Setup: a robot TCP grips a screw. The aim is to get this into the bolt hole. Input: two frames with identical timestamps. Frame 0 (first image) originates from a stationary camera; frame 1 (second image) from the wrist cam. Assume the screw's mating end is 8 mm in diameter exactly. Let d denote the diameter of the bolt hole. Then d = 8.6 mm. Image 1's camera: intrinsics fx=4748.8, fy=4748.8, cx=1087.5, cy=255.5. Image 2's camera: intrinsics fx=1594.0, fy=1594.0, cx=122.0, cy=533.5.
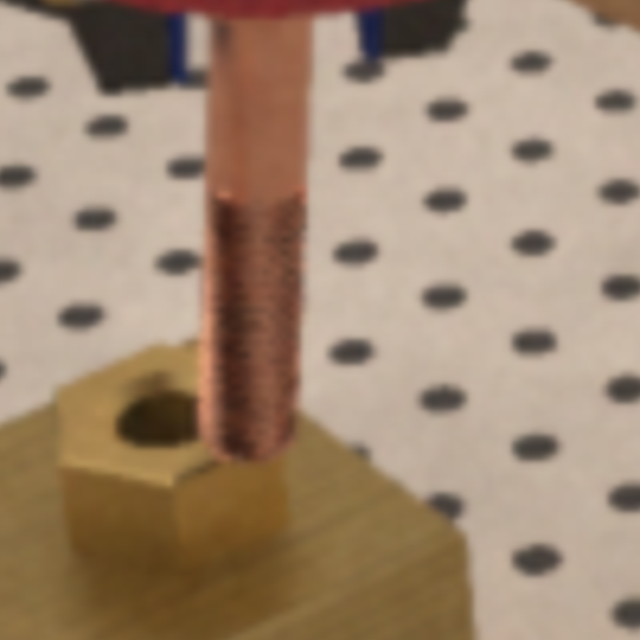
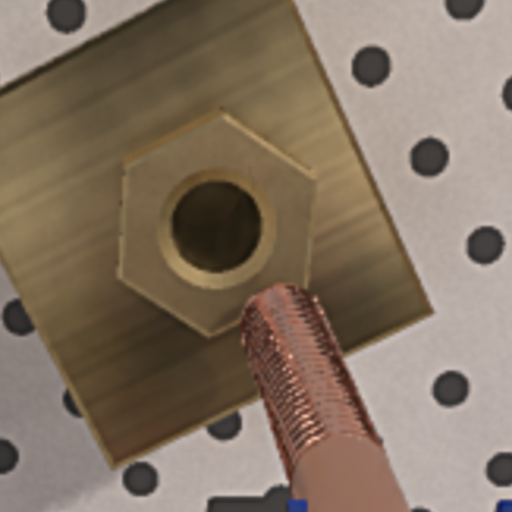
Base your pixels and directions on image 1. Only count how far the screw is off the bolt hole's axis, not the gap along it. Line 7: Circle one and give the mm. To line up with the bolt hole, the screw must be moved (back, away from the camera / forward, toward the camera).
Back, away from the camera, 7.9 mm

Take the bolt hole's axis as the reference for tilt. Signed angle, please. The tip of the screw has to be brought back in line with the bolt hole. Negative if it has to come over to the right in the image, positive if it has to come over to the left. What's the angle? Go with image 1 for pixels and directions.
-5.4°

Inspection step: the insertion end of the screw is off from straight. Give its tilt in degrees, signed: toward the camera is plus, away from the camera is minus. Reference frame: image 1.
-12.9°

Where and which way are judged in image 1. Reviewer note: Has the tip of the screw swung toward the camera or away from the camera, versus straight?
The tip has swung 12.9° away from the camera.
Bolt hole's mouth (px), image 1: (165, 409)
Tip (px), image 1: (248, 431)
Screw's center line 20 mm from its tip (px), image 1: (253, 257)
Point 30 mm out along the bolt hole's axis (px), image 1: (126, 95)
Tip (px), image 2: (280, 321)
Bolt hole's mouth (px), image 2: (217, 228)
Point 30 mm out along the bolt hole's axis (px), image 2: (236, 283)
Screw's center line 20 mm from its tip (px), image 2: (319, 421)
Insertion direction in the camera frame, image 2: [0.01, -0.32, 0.95]
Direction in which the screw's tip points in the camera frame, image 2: [-0.07, -0.52, 0.85]
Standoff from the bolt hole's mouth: 2.3 mm
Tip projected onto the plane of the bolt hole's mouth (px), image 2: (278, 317)
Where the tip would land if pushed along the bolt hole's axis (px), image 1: (251, 454)

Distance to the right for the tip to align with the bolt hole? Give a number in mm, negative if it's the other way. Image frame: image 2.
-5.9
